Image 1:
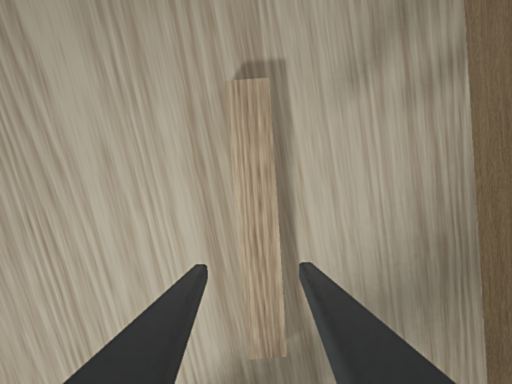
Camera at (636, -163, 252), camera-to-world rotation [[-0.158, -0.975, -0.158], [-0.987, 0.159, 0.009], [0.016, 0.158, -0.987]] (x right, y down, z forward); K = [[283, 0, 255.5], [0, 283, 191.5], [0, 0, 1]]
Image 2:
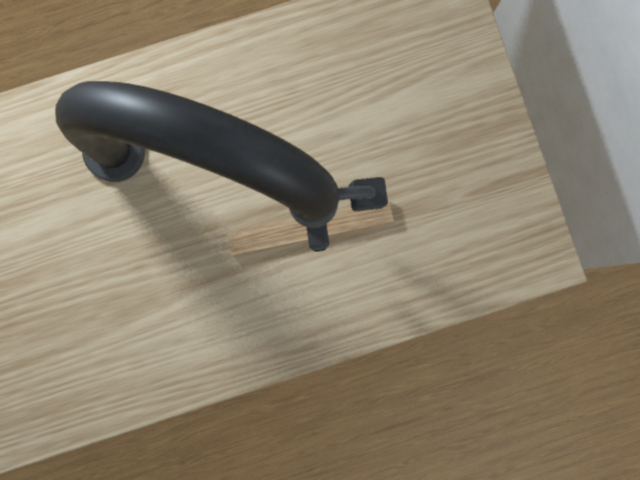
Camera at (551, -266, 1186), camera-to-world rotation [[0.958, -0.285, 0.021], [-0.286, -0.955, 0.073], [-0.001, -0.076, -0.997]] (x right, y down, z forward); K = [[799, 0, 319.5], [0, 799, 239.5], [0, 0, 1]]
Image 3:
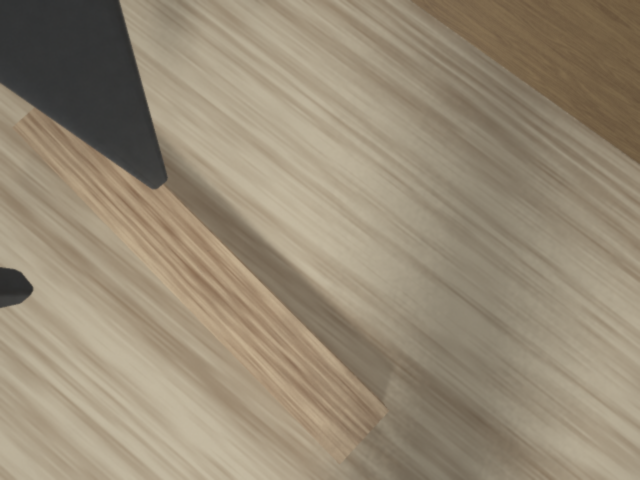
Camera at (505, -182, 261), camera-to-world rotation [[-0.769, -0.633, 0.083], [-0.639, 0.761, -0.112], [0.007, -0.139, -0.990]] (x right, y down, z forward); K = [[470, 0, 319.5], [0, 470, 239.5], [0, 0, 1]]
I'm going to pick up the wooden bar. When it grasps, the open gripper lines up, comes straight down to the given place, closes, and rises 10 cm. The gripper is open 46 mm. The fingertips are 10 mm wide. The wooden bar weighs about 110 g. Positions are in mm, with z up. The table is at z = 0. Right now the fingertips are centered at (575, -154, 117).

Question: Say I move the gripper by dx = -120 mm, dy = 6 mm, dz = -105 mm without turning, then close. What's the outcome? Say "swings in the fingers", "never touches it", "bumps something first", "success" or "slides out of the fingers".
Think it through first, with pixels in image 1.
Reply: Open fingertips: (242, 343) and (291, 341)
Their height above the table: 11 mm
Way in: clear.
The fingers overlap it by 10 mm from their tips.
Width at the pads: 34 mm
Once gripped, the pads press on it head-on.
Weight: about 110 g
Center of mass: (257, 226), 113 mm horizontally from the middle of where it's gripped
The pads can hold that.
Answer: success

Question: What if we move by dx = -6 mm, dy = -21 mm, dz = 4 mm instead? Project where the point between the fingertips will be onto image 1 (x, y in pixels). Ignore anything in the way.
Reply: (297, 280)

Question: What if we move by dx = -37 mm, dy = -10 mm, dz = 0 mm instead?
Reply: (282, 334)

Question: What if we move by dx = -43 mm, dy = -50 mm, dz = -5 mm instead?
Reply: (355, 326)

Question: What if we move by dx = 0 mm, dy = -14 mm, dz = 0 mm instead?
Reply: (280, 267)
